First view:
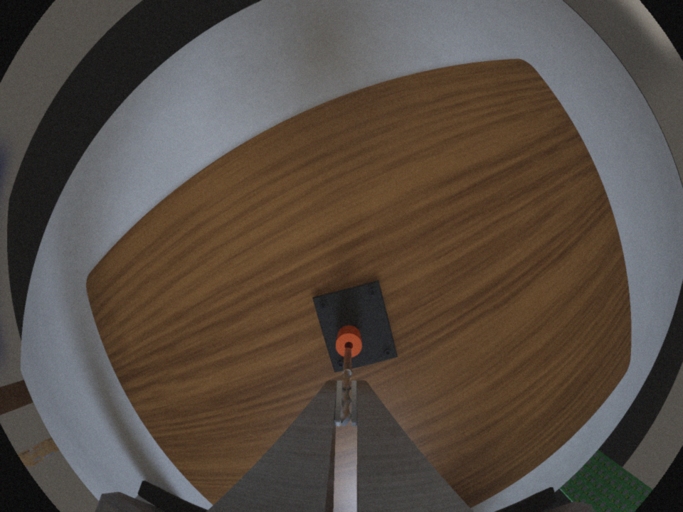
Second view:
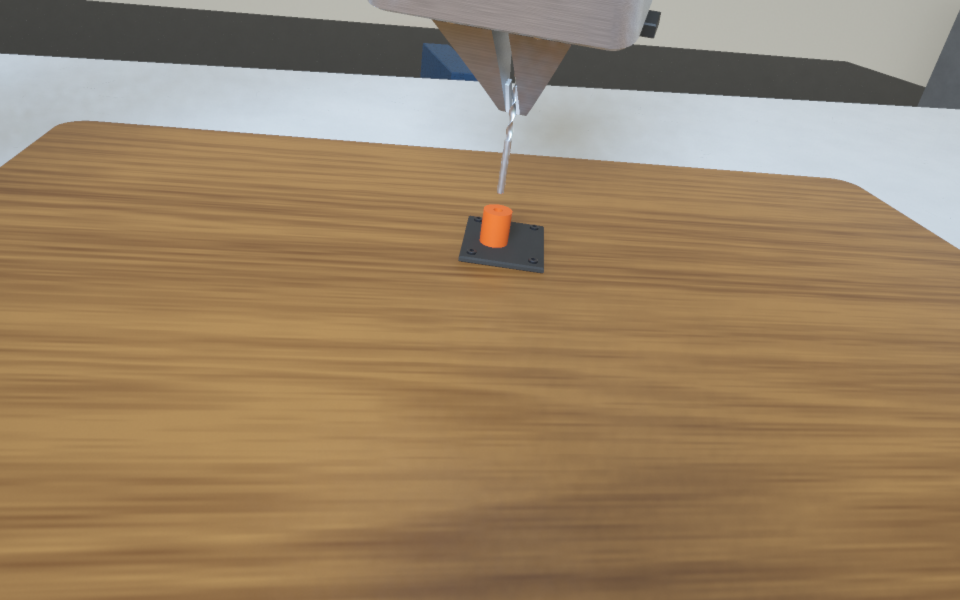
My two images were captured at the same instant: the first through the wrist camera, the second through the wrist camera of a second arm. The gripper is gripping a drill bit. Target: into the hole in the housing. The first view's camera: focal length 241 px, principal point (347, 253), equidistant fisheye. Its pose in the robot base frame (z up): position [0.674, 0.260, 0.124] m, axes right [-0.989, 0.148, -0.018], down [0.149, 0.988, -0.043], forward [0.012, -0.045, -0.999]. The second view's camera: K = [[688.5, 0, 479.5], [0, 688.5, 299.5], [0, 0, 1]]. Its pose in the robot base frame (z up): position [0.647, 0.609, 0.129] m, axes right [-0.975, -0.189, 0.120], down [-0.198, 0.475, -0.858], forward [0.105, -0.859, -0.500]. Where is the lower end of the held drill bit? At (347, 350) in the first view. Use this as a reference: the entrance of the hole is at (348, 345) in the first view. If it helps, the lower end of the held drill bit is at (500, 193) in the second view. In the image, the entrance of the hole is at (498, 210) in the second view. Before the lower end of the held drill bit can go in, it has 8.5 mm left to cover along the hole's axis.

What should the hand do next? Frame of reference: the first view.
It's lined up and straight, so push it straight in.
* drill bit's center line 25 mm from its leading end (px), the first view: (347, 372)
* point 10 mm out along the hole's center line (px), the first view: (348, 352)
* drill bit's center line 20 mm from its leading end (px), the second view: (506, 152)
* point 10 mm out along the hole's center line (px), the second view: (500, 190)
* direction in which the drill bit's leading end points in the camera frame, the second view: [-0.13, 0.86, 0.50]
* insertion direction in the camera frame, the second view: [-0.12, 0.86, 0.50]
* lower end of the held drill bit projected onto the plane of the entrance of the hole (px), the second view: (497, 209)
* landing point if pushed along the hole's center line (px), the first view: (348, 345)
